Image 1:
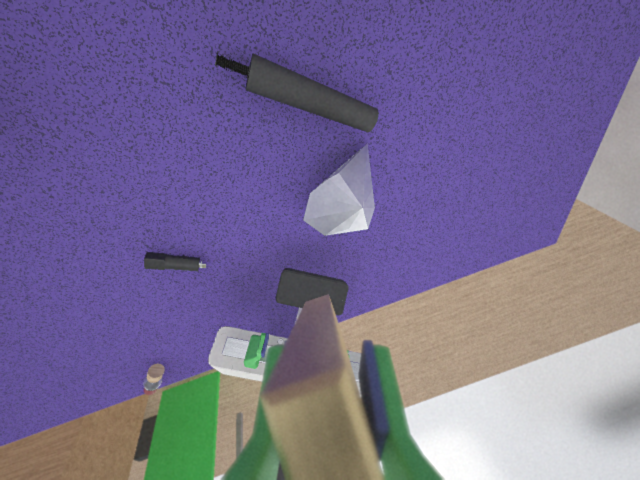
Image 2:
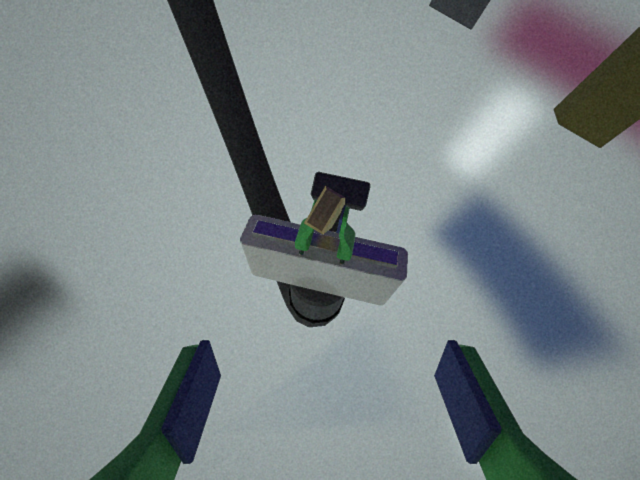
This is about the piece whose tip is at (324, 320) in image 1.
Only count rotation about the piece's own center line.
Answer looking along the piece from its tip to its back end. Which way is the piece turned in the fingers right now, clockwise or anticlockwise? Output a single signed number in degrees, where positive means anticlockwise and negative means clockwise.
-18
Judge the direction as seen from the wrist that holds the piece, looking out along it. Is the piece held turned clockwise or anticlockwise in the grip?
anticlockwise
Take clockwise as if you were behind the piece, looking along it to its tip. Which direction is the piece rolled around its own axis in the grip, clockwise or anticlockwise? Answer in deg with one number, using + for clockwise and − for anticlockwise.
-18
